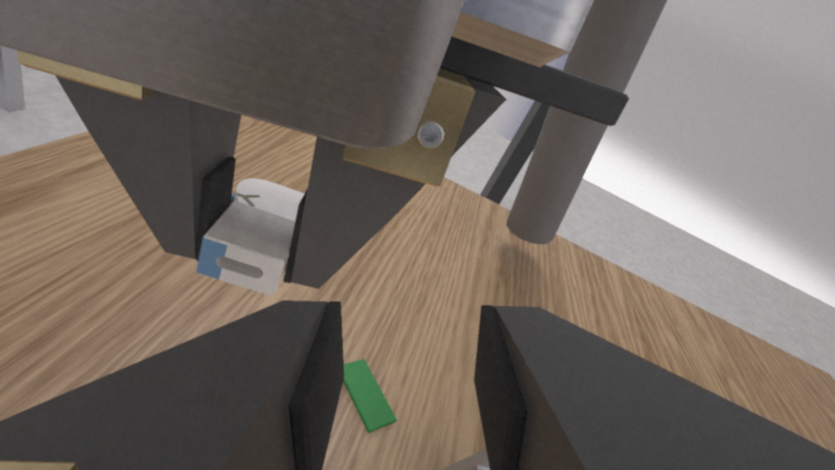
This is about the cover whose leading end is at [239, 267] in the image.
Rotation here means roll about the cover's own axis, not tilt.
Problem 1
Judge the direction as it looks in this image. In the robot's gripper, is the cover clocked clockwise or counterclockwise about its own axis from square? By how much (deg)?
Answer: 5° clockwise
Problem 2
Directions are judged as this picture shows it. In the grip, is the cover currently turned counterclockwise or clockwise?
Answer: clockwise
